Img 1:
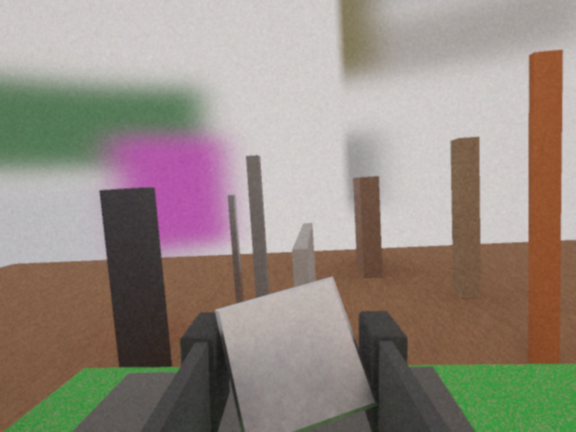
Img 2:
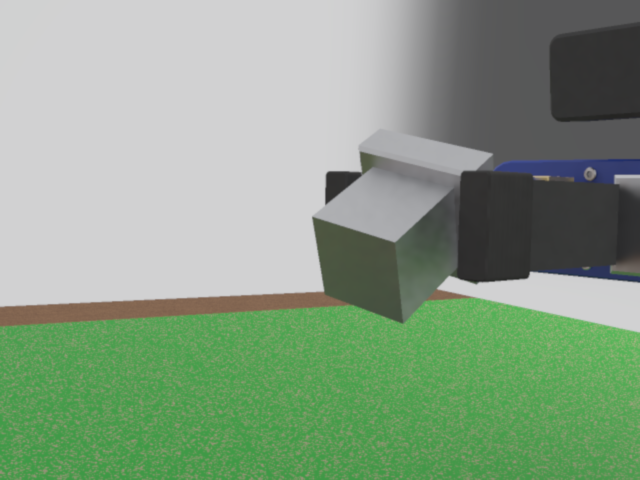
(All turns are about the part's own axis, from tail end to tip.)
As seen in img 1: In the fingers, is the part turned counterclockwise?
Yes
